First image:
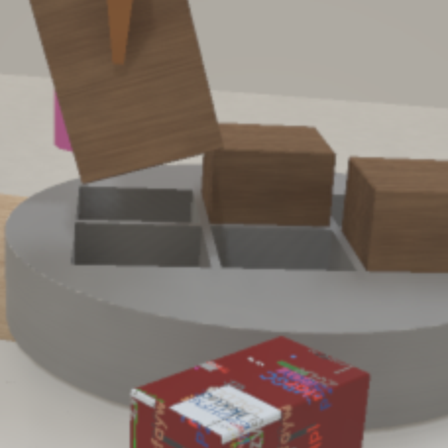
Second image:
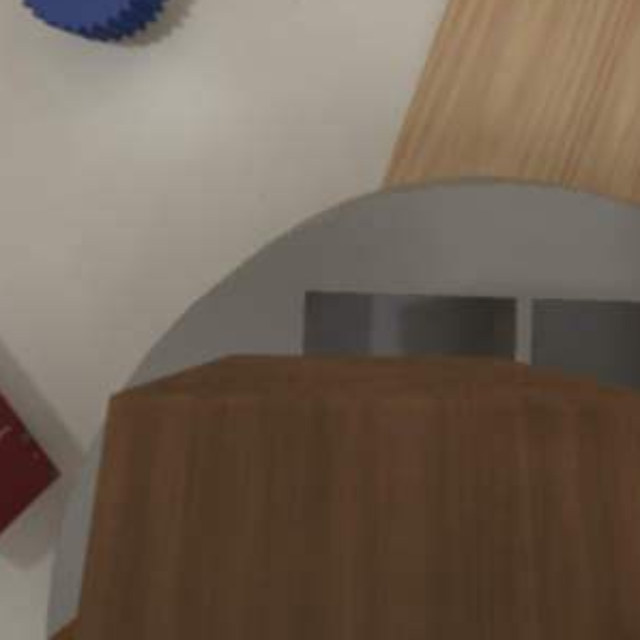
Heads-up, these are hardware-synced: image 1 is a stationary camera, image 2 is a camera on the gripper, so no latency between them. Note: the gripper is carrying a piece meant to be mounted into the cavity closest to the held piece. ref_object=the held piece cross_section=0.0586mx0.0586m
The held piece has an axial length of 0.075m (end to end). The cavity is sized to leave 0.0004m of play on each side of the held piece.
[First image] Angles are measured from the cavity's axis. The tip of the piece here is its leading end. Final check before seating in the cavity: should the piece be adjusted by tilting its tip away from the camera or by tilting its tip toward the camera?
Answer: It should be adjusted by tilting its tip 5° away from the camera.
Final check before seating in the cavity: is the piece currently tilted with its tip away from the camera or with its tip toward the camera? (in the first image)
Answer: It is tilted with its tip 5° toward the camera.
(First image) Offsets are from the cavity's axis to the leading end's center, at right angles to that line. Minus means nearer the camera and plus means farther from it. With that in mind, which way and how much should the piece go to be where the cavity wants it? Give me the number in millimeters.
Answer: +9.9 mm
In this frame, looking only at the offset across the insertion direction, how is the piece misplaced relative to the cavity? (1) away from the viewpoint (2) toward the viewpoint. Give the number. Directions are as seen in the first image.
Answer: 2
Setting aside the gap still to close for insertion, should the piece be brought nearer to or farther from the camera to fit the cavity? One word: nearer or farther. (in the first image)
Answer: farther
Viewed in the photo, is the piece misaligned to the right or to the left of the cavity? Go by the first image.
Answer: Right
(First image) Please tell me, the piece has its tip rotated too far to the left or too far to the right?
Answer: Too far to the right.
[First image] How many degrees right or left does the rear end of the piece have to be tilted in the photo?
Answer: 17° right.
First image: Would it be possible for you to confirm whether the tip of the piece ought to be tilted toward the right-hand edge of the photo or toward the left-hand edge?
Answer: It ought to be tilted toward the left-hand edge.
